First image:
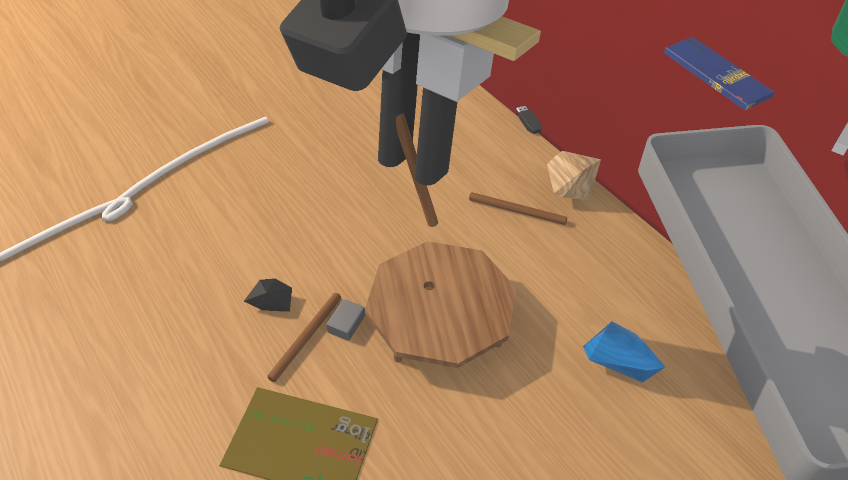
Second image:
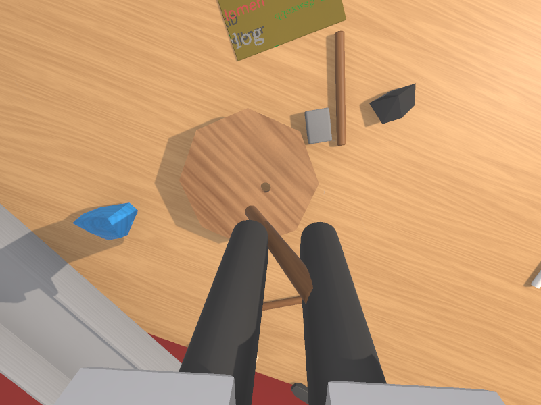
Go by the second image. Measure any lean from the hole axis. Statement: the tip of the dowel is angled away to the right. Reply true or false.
false

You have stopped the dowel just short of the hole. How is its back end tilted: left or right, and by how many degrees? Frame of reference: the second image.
Right, 20°

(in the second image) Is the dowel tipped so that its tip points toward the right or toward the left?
Its tip points toward the left.

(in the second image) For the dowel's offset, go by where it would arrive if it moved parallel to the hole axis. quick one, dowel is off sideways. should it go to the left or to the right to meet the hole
to the right

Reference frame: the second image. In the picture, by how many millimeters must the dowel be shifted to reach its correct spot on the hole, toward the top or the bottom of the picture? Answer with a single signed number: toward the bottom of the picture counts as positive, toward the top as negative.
+2 mm

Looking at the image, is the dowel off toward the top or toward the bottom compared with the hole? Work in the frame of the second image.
It's off toward the top of the image.
